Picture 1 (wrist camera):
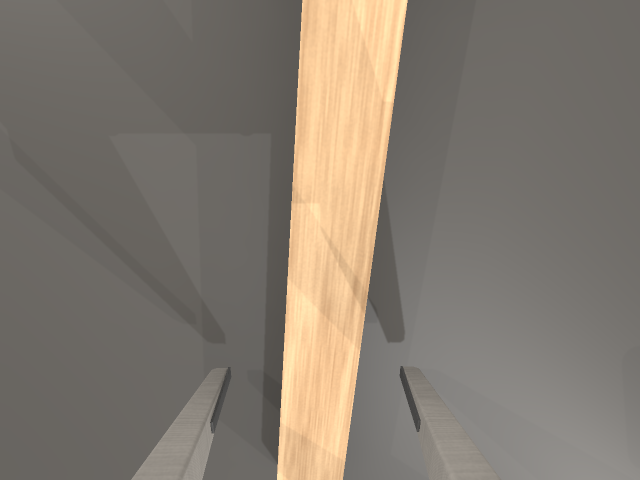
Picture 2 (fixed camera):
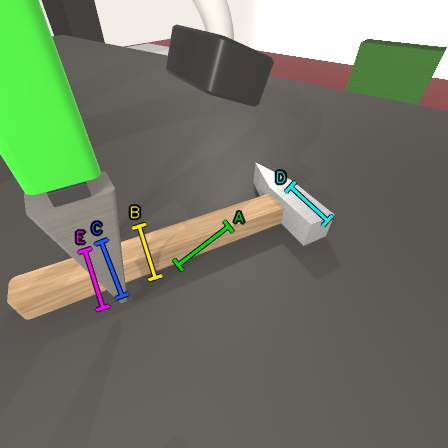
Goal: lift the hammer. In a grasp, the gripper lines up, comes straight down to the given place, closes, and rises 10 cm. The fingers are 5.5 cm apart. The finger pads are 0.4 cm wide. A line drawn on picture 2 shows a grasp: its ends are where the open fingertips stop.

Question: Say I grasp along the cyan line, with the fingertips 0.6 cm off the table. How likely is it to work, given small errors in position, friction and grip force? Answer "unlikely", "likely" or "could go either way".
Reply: unlikely
